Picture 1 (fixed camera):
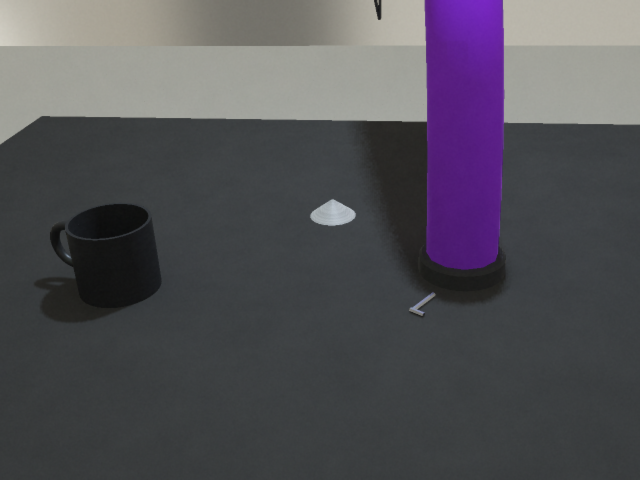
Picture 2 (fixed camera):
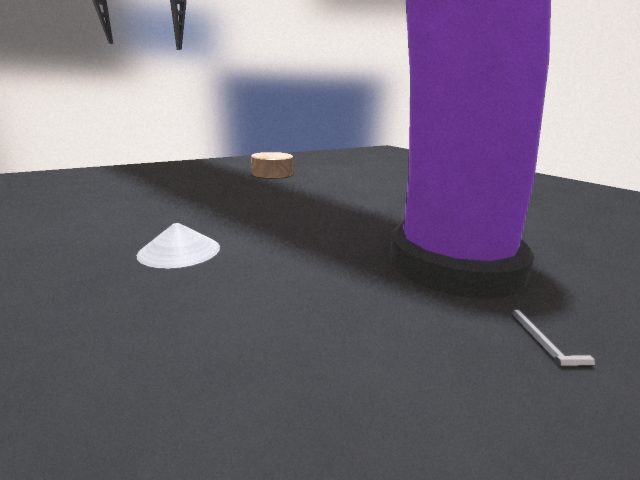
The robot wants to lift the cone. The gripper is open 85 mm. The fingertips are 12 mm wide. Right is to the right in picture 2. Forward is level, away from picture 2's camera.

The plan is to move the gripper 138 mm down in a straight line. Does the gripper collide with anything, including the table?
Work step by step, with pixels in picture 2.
Path of the gripper's tip: (146, 46) to (160, 146)
Height above the table: 159 mm to 21 mm
Nothing is in the way.
Answer: No.
